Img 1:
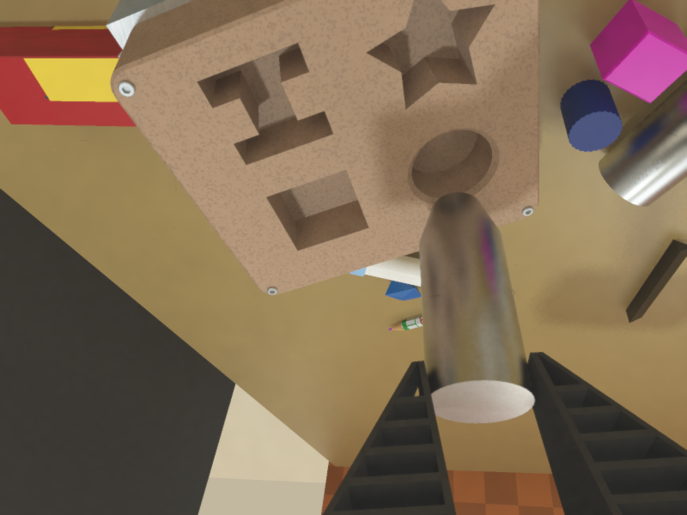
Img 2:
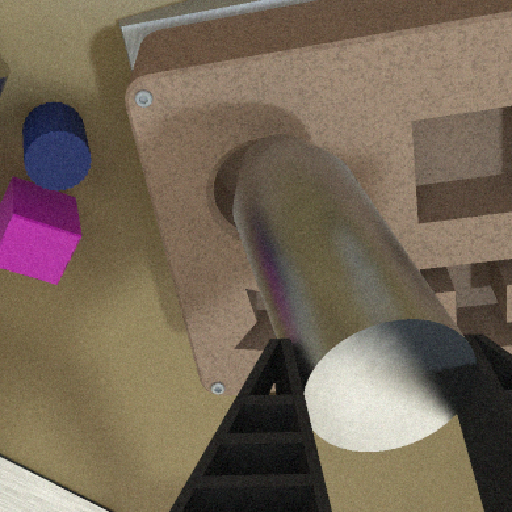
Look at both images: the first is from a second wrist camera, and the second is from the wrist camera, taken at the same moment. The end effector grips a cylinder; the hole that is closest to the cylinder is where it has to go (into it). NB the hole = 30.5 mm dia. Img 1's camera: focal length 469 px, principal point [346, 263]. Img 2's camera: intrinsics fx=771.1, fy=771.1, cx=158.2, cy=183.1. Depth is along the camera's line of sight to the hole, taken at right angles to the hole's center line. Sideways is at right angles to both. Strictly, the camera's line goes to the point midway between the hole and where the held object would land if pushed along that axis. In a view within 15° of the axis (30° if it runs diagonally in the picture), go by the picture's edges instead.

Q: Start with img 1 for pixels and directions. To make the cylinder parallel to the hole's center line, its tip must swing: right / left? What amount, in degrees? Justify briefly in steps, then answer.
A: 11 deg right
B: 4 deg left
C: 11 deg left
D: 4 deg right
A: Tip at [455, 210]
50 mm back along its center line: [469, 322]
If it were straight, that would be at [502, 317]
The difference has a component of 32.6 px left
At about 3.31 px/mm, that's 32.6 / 3.31 = 9.8 mm
Its rear end leans asin(9.8 / 50) = 11° that way, so its tip points right
Answer: C
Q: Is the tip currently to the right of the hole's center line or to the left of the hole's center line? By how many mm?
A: Left, 5.4 mm
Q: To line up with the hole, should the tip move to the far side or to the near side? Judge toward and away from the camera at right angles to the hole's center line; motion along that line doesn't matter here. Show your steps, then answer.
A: Img 1: tip at [455, 210], hole at [453, 169]
Img 2: tip at [276, 167], hole at [270, 194]
Let g be the gap along the axis, d the offset away from img 1's camera, and s the offset to the right in img 1
s ≈ -5.4 mm
In img 1 it looks 14.4 mm out along the axis: 0.66 g + 0.75 d + 0.02 s = 14.4
In img 2 it looks -6.5 mm out along the axis: 0.53 g - 0.81 d + 0.23 s = -6.5
Solving: g = 8.4 mm, d = 12.0 mm
Answer: Near side
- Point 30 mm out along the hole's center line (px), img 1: [479, 223]
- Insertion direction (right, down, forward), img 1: [-0.13, -0.73, 0.67]
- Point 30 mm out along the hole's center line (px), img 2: [274, 263]
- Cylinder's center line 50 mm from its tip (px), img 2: [339, 290]
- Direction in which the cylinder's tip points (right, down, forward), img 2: [-0.11, -0.49, 0.87]
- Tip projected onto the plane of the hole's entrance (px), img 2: [275, 151]
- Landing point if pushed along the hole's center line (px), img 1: [449, 196]
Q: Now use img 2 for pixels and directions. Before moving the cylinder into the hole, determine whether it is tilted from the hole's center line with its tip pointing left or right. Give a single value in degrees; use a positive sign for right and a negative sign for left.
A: -12
